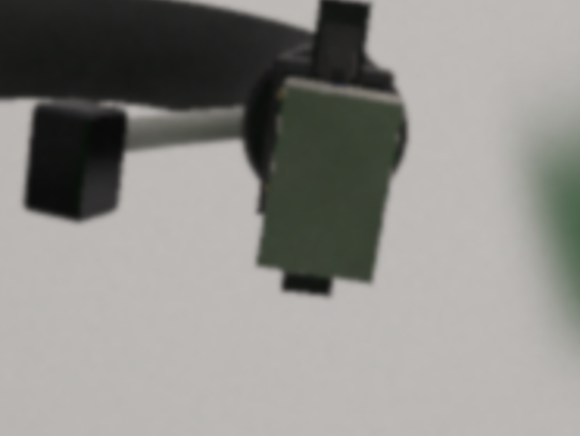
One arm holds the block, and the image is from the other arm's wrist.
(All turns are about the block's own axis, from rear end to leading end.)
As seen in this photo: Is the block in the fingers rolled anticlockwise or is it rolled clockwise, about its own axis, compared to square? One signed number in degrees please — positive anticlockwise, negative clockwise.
-2
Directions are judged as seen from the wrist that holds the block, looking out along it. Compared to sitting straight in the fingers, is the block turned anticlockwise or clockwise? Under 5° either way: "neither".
neither
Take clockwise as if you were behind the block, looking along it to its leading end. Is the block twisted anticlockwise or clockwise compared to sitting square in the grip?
anticlockwise
